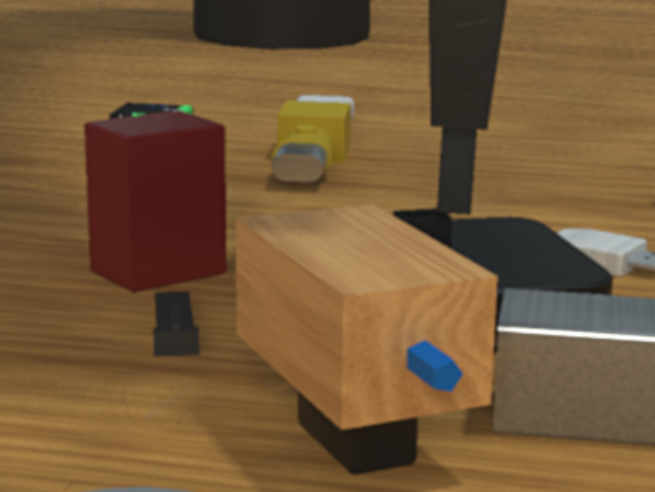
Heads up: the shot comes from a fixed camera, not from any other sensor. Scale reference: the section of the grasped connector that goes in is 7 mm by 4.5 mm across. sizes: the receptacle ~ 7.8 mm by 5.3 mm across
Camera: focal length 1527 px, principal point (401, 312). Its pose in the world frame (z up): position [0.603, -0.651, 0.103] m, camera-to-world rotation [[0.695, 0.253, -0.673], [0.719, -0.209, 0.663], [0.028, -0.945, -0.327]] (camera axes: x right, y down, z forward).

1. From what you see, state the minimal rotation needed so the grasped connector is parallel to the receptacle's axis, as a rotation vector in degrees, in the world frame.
[-2, -4, 0]
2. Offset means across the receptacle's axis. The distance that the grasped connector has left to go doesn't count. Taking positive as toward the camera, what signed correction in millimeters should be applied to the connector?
+2.1 mm
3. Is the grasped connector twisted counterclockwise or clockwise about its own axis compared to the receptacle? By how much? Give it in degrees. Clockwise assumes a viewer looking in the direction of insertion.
20.0° clockwise
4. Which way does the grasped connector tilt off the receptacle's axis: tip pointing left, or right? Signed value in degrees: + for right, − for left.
-1.5
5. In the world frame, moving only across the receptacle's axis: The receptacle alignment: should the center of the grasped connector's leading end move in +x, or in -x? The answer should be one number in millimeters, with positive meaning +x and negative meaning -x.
-3.1
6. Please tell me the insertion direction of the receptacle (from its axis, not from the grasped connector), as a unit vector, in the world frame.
[0.00, 0.00, -1.00]
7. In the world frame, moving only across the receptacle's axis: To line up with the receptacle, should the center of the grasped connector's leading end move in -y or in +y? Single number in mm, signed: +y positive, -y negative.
-5.9
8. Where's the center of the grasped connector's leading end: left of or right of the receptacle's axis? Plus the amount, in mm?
6.3 mm right
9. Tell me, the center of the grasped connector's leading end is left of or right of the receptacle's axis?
right
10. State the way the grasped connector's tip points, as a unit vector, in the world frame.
[-0.07, 0.04, -1.00]
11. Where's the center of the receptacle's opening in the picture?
(422, 214)
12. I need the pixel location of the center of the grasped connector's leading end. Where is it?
(454, 210)
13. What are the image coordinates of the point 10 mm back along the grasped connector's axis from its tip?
(457, 163)
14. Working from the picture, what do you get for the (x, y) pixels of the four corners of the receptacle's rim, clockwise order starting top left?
(400, 211), (436, 209), (444, 216), (408, 218)
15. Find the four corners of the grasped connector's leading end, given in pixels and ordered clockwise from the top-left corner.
(437, 205), (471, 208), (470, 215), (436, 213)
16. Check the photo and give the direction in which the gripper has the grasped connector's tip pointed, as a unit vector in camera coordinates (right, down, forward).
[-0.05, 0.92, 0.40]
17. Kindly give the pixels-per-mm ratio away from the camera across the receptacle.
1.3
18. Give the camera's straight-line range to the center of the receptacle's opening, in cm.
30.9 cm
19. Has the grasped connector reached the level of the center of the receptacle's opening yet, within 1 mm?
yes
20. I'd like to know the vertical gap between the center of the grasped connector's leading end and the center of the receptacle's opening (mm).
0.4
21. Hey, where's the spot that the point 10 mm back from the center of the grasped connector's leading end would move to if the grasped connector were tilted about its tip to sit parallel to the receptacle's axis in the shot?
(455, 162)
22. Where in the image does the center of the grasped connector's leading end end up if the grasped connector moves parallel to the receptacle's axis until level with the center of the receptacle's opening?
(453, 212)
